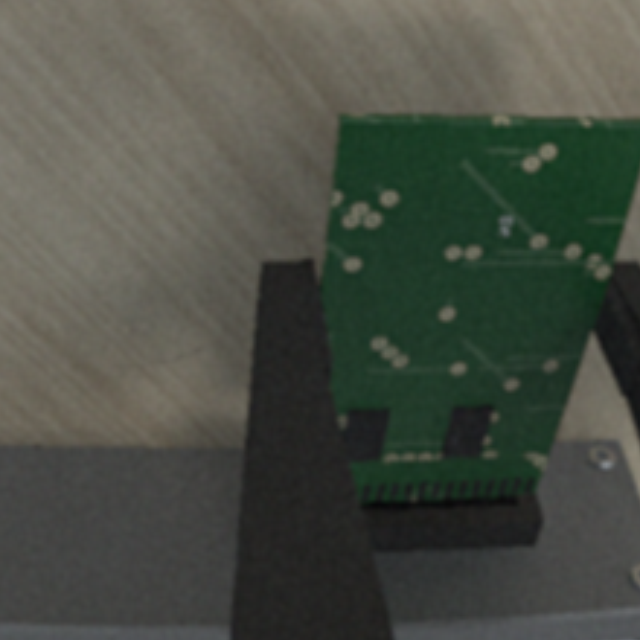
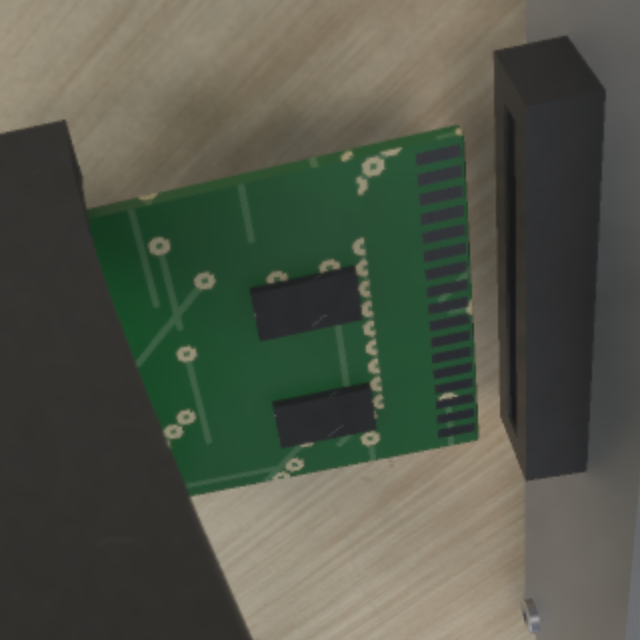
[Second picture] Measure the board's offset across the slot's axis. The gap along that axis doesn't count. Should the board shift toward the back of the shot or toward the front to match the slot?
Toward the back
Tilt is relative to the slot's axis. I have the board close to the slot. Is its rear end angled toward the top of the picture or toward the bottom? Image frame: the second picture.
Bottom
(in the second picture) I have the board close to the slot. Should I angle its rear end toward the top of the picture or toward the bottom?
Top
